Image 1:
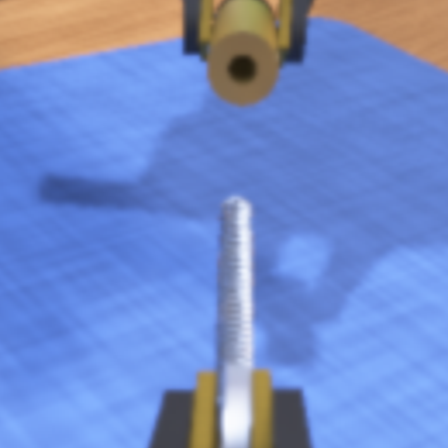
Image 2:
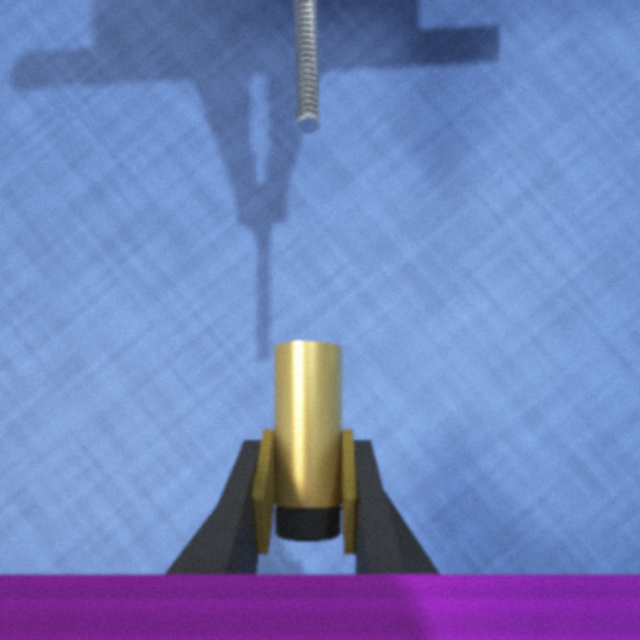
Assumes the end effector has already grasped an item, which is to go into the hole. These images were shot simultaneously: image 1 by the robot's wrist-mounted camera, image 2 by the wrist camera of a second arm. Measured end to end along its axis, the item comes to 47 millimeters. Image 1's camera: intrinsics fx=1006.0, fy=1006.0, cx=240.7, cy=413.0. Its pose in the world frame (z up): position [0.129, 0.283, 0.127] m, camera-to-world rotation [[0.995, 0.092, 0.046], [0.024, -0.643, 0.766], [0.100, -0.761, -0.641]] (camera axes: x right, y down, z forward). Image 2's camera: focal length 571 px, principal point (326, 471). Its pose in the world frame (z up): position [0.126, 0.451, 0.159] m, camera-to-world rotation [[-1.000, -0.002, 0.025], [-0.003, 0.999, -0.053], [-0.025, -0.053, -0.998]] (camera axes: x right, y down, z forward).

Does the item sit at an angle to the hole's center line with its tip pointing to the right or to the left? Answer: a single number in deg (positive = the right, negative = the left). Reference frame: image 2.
1

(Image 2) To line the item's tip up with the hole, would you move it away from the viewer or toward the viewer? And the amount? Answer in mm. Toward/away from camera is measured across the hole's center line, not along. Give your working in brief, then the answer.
Image 2: tip at (308, 125), hole at (308, 347)
Image 1: tip at (236, 210), hole at (242, 69)
Let g be the gap along the axis, d the offset away from image 2's camera, and s the offset to the right in image 2
s ≈ 0.1 mm
In image 2 it looks 35.4 mm out along the axis: 0.99 g - 0.15 d = 35.4
In image 1 it looks 15.9 mm out along the axis: 0.25 g + 0.97 d - 0.01 s = 15.9
Solving: g = 36.8 mm, d = 6.9 mm
So: 6.9 mm toward

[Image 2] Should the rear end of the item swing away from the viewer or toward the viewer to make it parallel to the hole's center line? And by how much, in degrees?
12° toward
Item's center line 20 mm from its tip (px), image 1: (234, 318)
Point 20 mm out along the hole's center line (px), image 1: (241, 110)
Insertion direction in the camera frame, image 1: [0.01, -0.55, 0.83]
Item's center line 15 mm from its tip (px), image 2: (306, 44)
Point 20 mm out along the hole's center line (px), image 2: (307, 215)
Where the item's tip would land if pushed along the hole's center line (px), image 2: (308, 353)
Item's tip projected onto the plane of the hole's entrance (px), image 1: (240, 116)
